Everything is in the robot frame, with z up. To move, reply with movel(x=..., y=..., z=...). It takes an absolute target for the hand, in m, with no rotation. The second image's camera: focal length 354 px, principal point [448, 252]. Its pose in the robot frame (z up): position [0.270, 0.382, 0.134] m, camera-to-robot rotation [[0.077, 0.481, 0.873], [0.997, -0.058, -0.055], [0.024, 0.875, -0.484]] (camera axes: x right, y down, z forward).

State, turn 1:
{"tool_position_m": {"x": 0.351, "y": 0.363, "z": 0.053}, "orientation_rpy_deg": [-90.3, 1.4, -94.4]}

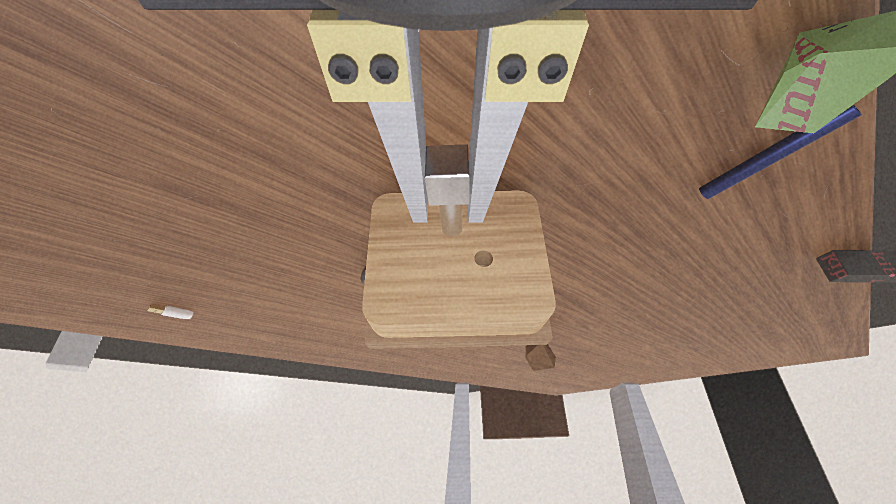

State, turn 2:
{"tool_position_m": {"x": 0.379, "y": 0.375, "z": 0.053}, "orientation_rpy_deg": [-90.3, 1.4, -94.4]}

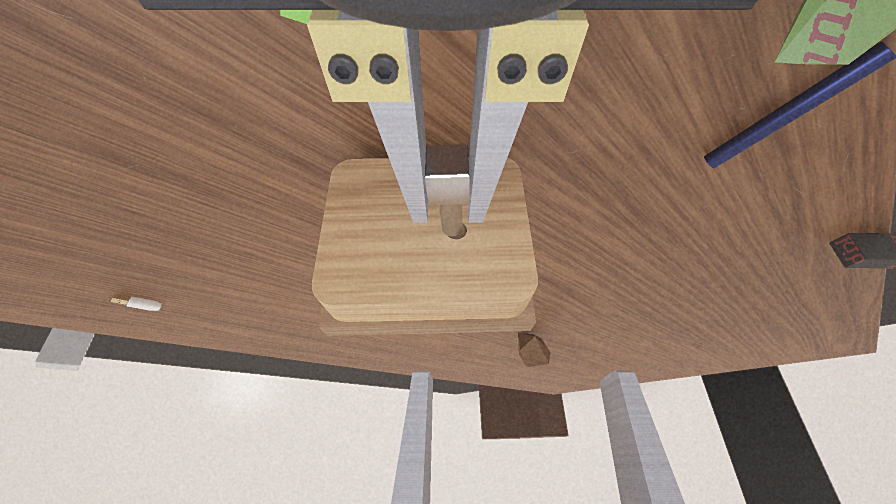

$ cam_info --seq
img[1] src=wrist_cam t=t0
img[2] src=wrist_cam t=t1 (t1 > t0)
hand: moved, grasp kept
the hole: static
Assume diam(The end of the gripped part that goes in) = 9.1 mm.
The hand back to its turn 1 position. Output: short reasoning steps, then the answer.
Now at {"x": 0.379, "y": 0.375, "z": 0.053}
Move by {"x": -0.028, "y": -0.012, "z": 0.000}
x: 0.379 - 0.028 = 0.351
y: 0.375 - 0.012 = 0.363
z: 0.053 + 0.000 = 0.053
So: movel(x=0.351, y=0.363, z=0.053)
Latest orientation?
[-90.3, 1.4, -94.4]
